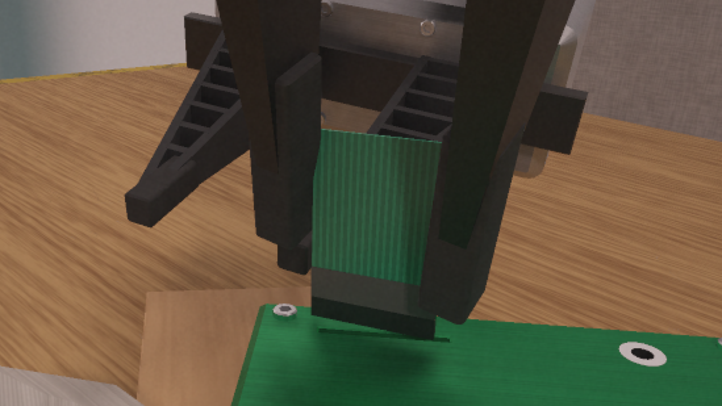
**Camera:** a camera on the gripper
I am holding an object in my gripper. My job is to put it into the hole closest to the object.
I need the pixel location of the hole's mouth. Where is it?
[384, 334]
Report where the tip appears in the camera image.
[370, 325]
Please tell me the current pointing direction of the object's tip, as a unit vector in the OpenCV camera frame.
[-0.01, 0.92, 0.40]
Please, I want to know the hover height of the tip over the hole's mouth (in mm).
1 mm
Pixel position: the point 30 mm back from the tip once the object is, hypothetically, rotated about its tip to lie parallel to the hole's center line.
[385, 167]
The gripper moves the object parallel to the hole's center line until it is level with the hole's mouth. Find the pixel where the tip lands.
[370, 333]
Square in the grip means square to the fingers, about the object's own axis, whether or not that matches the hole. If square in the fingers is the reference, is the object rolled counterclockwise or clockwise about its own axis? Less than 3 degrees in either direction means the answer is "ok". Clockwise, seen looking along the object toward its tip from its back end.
counterclockwise
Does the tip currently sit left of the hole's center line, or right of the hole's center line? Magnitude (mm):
left, 3 mm
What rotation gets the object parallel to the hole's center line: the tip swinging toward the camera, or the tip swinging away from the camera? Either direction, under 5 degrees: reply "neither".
neither
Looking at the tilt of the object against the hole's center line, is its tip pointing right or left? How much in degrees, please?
right, 2 degrees
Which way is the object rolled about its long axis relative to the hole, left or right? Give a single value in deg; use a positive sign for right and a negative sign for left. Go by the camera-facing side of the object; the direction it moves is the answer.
-18
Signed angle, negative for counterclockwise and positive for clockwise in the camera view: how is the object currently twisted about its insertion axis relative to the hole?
18°
